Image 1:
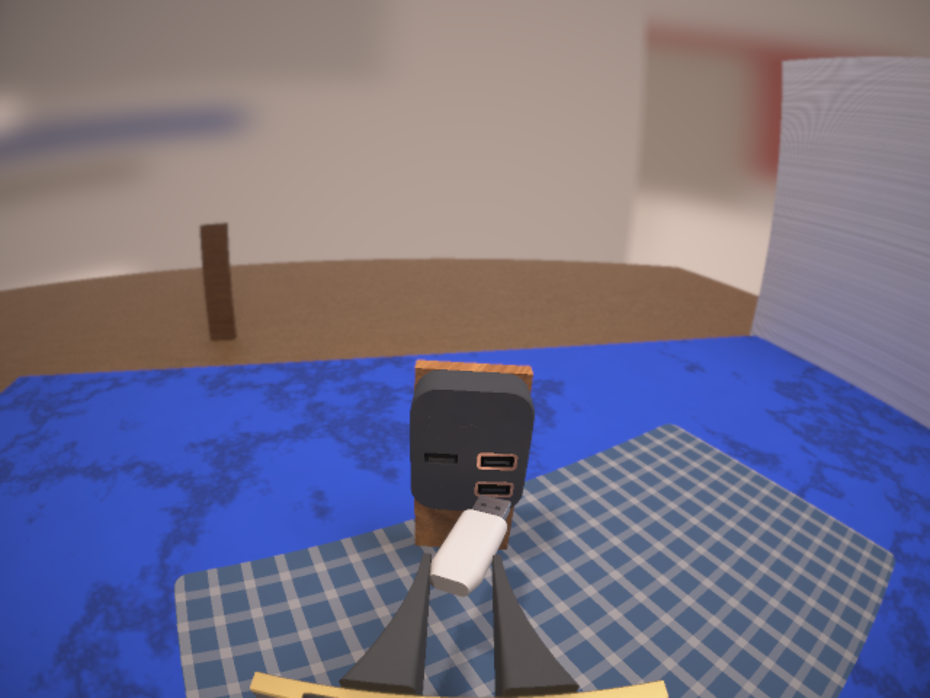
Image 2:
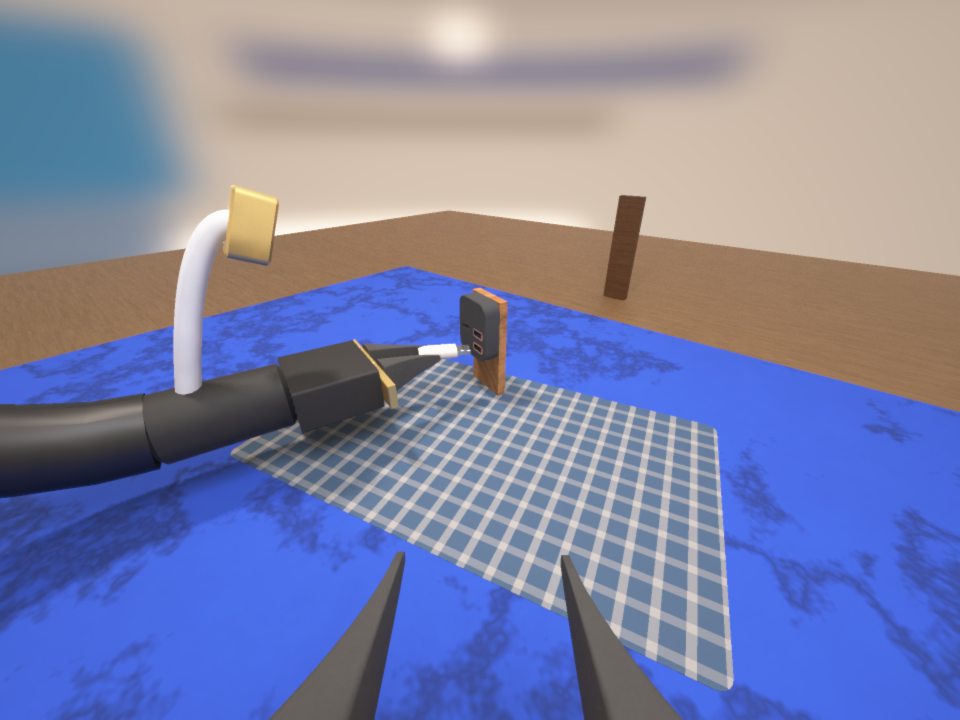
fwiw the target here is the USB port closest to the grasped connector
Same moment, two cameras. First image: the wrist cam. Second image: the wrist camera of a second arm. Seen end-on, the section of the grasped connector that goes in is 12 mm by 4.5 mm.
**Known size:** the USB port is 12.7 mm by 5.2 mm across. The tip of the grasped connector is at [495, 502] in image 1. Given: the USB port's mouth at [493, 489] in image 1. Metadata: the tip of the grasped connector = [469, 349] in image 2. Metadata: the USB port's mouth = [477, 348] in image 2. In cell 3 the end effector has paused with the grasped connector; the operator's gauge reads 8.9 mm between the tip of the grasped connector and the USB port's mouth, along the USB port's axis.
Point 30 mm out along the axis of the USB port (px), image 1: [497, 544]
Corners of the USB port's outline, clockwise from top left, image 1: [478, 483], [510, 484], [509, 495], [477, 493]
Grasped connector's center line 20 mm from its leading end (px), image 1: [476, 535]
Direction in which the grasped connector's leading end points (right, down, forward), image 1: [0.36, -0.30, 0.88]
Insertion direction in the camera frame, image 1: [0.01, -0.36, 0.93]
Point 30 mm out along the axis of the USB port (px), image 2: [448, 356]
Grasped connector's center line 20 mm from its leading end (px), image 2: [447, 351]
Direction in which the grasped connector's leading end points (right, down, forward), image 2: [0.98, -0.09, 0.20]
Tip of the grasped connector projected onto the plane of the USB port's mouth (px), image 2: [477, 347]
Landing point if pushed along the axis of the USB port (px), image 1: [494, 487]
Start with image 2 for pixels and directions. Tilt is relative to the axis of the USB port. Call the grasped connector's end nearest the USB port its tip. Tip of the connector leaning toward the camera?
Yes
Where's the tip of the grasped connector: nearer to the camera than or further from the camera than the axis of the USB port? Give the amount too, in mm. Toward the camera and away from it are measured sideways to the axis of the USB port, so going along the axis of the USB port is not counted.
0.5 mm nearer
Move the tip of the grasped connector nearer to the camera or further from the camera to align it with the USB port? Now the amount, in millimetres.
0.5 mm further
